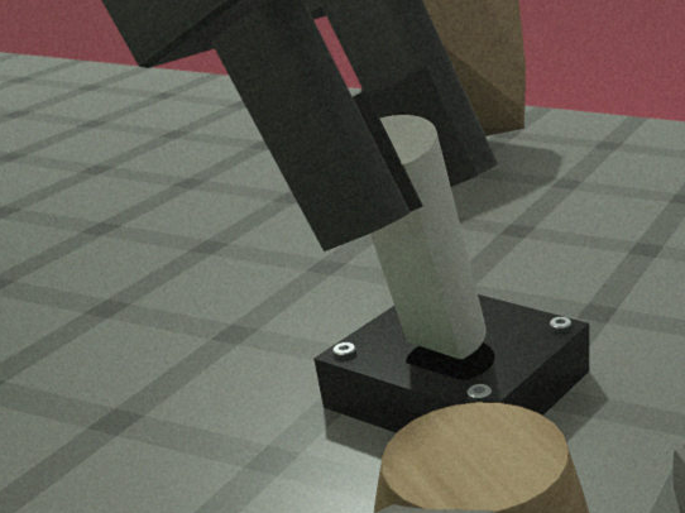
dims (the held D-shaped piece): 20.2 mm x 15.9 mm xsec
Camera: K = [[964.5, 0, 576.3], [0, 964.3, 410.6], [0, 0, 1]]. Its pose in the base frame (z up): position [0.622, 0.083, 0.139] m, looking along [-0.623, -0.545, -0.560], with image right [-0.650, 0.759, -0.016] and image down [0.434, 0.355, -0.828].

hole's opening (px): (450, 359)
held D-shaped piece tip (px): (446, 335)
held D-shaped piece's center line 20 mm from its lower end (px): (428, 274)
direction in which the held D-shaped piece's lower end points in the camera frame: [0.11, 0.66, 0.74]
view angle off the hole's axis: 59.4°
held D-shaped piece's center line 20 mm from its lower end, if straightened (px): (438, 262)
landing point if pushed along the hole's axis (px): (447, 348)

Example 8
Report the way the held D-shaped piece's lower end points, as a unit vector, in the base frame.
[-0.25, -0.08, -0.97]

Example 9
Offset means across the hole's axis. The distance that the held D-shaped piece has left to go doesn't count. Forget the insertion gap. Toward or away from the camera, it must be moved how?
Toward the camera

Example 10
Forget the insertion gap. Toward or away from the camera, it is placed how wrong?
Too far away from the camera

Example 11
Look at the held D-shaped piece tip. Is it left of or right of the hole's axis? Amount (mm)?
0 mm

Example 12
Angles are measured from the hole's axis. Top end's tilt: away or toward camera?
toward

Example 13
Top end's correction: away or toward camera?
away

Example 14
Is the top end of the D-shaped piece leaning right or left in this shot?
Left.

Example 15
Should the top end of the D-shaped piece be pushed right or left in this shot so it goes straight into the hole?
Right.

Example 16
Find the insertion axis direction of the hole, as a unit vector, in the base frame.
[0.00, 0.00, -1.00]

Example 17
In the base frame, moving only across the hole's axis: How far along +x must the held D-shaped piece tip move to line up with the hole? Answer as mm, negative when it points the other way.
3

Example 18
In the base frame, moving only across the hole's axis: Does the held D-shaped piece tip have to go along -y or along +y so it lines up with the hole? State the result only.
+y
